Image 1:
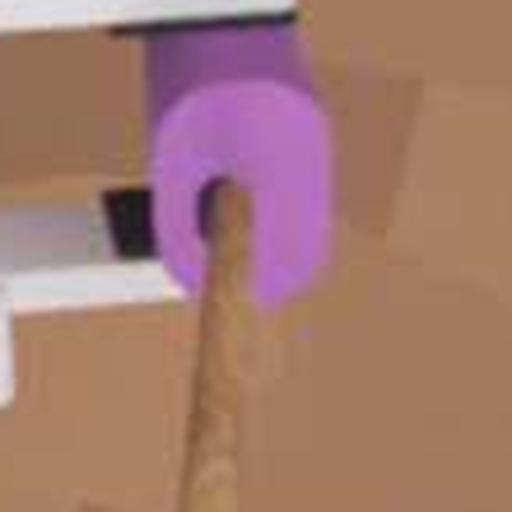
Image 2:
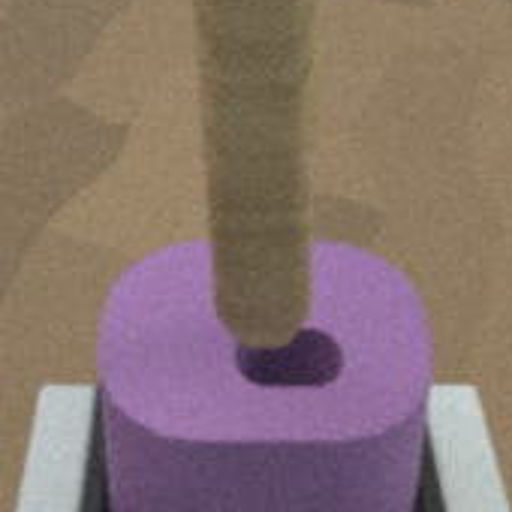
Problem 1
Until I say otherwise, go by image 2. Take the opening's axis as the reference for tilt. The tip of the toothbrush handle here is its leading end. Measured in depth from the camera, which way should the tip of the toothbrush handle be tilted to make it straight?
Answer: Toward the camera
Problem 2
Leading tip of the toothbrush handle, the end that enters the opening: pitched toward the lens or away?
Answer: Away
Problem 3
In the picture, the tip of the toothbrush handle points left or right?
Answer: right
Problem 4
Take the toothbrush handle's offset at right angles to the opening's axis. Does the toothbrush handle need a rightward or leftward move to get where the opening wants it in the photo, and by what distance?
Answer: Rightward, 2 mm
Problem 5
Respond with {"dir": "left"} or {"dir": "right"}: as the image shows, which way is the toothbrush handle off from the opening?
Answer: {"dir": "left"}
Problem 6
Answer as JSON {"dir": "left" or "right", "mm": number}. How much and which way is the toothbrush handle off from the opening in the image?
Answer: {"dir": "left", "mm": 2}
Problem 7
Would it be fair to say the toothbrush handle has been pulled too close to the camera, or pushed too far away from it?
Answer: pushed
